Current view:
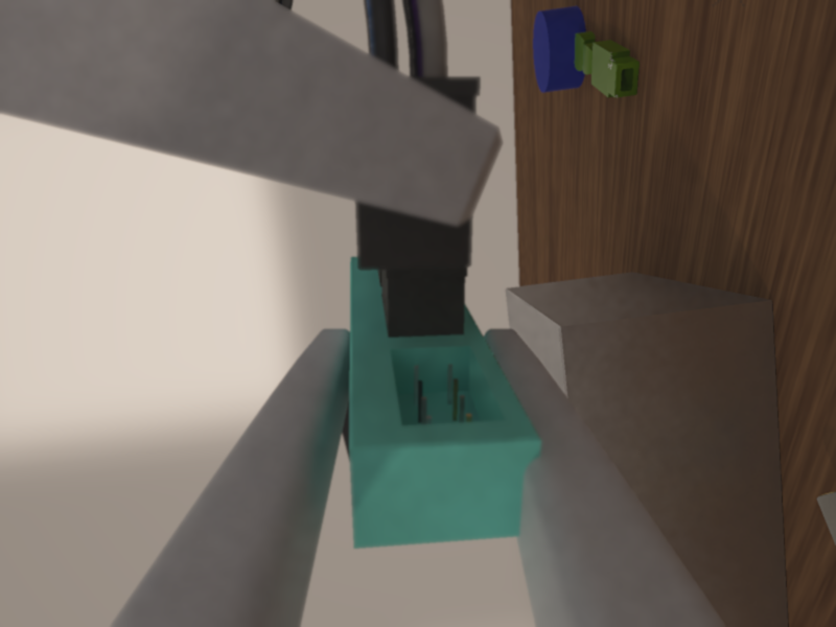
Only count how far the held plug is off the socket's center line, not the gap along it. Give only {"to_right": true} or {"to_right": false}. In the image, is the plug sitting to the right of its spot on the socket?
{"to_right": false}
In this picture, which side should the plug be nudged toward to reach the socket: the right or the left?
It should be nudged toward the right.
